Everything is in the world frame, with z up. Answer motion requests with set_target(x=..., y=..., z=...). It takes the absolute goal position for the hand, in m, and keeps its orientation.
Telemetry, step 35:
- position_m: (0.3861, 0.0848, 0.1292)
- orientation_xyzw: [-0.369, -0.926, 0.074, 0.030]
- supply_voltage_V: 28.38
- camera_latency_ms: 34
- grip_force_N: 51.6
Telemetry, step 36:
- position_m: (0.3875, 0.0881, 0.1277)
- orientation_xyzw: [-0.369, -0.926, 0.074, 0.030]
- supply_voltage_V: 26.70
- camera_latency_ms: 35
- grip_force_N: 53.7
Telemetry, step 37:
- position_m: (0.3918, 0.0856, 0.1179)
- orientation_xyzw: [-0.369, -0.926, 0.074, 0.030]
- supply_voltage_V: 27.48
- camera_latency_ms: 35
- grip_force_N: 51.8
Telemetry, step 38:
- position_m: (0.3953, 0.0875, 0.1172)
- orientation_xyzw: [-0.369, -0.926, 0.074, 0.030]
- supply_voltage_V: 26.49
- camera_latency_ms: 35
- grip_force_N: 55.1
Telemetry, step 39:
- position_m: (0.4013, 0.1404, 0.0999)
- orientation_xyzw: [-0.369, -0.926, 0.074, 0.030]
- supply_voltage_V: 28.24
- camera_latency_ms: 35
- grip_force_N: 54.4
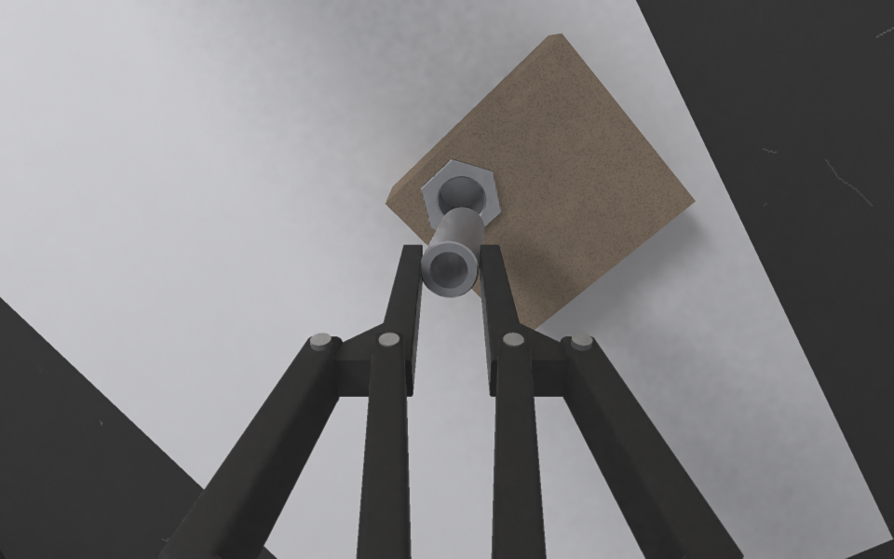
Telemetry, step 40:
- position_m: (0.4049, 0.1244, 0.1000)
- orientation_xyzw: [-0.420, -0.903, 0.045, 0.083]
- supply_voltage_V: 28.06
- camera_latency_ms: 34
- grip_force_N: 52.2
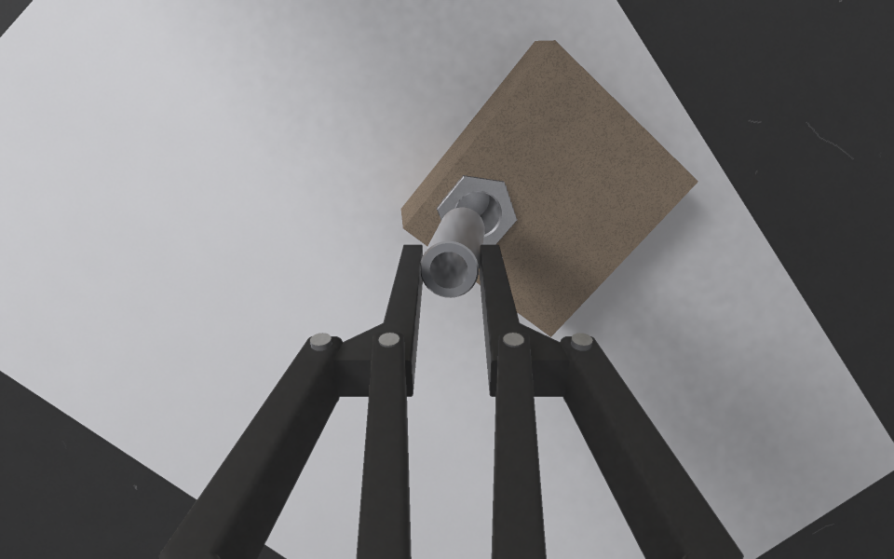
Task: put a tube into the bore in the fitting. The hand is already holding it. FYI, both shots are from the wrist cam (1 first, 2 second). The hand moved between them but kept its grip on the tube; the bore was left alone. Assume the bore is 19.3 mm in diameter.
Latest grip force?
52.2 N

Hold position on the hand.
set_target(x=0.4049, y=0.1244, z=0.1000)
